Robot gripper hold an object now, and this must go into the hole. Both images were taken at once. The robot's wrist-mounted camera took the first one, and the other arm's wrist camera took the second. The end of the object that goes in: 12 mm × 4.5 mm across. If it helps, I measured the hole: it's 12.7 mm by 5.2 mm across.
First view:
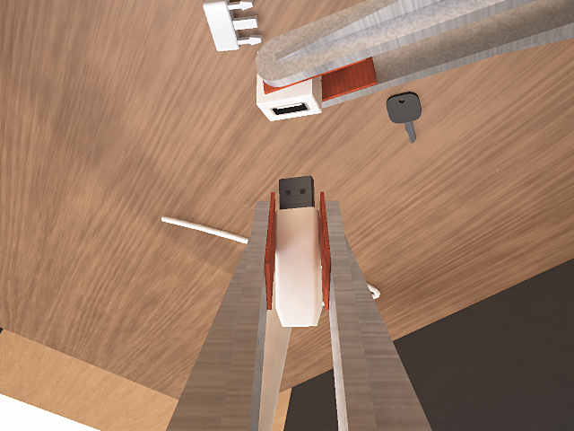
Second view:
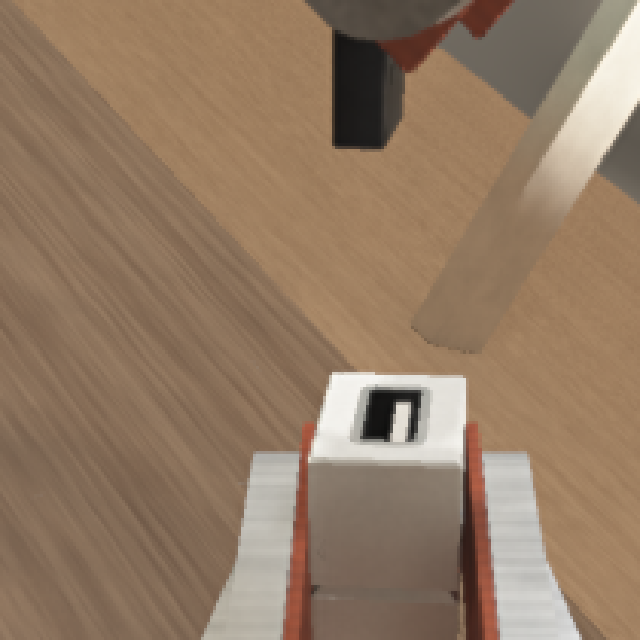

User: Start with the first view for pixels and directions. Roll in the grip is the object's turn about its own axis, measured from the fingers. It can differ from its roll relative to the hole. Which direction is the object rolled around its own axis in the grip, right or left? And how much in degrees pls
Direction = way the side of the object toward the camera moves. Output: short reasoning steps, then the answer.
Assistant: Across its tip, its midline runs from (280,181) to (312,177)
Square in the fingers, that would run from (279,179) to (313,178)
So it's rolled about 13° left
So: 13 deg left
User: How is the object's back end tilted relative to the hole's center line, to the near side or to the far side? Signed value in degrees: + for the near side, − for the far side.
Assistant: 2
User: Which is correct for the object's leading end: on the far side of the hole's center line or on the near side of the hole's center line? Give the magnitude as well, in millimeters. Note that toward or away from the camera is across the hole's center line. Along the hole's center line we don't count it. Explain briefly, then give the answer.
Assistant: The first view: tip at (296,179), hole at (289,109)
The second view: tip at (369,132), hole at (391,414)
Let g be the gap along the axis, d the offset away from the first view's camera, and s the offset to the right in the first view
s ≈ 2.4 mm
In the first view it looks 24.6 mm out along the axis: 0.88 g + 0.48 d = 24.6
In the second view it looks -2.1 mm across the axis (right is positive): -0.93 d - 0.38 s = -2.1
Solving: g = 27.3 mm, d = 1.3 mm
So: 1.3 mm to the far side
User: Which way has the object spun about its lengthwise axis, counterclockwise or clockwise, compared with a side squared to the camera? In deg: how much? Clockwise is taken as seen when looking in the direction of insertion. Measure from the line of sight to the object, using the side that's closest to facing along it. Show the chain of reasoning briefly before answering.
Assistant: Across its tip, its midline runs from (280,181) to (312,177)
Square to the camera, that would run from (279,179) to (313,178)
So it's rolled about 13° counterclockwise
So: 13 deg counterclockwise
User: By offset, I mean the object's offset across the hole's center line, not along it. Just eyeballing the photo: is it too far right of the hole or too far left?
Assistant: It's too far right.
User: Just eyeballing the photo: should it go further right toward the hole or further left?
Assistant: It should go further left.
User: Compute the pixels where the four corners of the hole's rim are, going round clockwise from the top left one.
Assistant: (271,108), (303,103), (308,109), (276,114)
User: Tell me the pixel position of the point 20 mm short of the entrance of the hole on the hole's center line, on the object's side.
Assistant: (289,158)
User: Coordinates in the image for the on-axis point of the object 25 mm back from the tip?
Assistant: (297,247)
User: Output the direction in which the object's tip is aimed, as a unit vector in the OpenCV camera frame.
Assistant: [-0.01, -0.96, 0.30]
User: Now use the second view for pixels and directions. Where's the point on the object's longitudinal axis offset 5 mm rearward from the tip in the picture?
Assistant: (370,74)
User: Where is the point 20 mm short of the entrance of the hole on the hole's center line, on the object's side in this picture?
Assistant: (393,210)
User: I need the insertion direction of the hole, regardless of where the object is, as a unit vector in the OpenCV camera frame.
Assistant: [0.00, 0.90, 0.44]
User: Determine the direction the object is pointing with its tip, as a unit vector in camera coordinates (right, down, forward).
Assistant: [-0.02, 0.89, 0.46]
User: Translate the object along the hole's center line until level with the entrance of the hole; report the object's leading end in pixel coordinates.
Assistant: (369,421)
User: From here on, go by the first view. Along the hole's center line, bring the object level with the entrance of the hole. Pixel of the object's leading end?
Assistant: (296,110)
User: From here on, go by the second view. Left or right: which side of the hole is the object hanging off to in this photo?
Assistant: left
